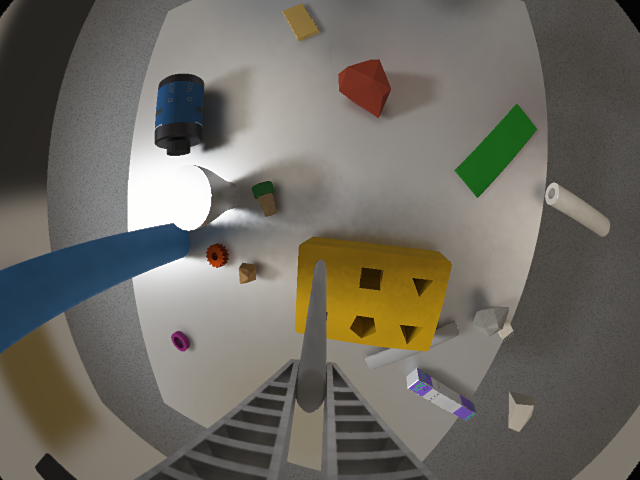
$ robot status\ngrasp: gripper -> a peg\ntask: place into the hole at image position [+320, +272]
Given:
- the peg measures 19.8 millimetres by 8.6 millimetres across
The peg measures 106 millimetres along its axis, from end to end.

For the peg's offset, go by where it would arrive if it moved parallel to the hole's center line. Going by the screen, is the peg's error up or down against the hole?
The error is up on the screen.
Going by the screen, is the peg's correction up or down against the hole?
The correction is down on the screen.
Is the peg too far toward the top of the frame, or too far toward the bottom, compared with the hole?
Too far toward the top
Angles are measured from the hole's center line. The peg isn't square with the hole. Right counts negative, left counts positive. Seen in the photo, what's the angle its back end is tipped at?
-12°
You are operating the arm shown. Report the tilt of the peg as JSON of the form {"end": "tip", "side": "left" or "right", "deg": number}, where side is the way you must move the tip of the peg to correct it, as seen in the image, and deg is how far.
{"end": "tip", "side": "right", "deg": 12}
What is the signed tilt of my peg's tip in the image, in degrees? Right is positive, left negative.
-12°
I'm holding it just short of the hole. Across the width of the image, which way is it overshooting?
To the right.
